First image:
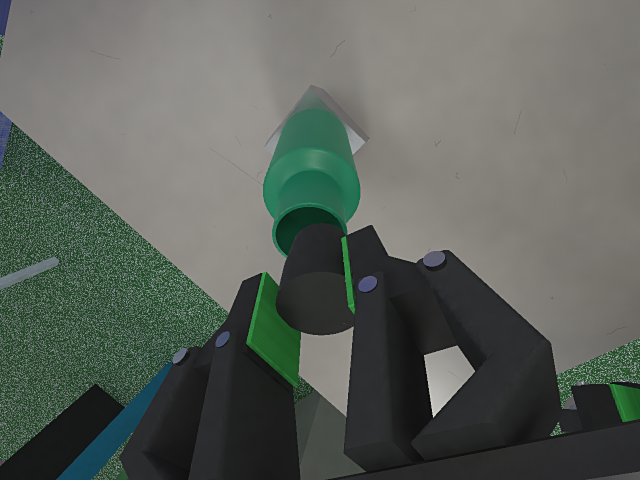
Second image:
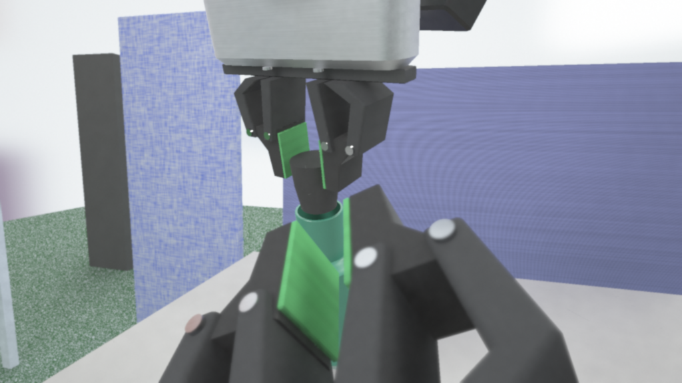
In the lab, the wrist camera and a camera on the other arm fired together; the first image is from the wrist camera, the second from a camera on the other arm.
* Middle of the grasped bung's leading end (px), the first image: x=321, y=246
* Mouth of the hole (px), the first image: x=309, y=236
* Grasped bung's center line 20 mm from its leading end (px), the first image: x=321, y=281
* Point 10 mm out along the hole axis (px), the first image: x=309, y=251
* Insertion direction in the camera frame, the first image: [0.00, -0.58, 0.82]
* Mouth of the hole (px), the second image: x=319, y=208
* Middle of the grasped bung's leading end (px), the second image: x=319, y=205
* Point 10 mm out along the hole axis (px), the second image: x=317, y=194
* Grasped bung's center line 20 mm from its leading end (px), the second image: x=315, y=175
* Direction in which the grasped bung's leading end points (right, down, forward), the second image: [0.07, 0.89, 0.45]
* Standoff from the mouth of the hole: 5.1 mm
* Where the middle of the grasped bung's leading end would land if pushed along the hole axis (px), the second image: x=319, y=212
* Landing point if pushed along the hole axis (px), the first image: x=321, y=239
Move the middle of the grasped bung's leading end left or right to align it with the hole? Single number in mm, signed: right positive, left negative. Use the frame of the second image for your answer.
-0.3
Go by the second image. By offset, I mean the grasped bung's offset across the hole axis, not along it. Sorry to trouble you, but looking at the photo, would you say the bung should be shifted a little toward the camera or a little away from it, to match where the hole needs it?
away
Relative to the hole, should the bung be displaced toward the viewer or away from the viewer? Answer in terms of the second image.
Away from the viewer
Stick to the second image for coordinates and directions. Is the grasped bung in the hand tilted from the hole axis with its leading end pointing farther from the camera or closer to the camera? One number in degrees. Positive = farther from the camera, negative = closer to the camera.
0.0
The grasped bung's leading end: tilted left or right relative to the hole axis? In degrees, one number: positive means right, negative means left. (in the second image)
0.0
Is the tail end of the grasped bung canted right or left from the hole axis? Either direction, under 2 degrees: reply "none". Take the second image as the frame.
none
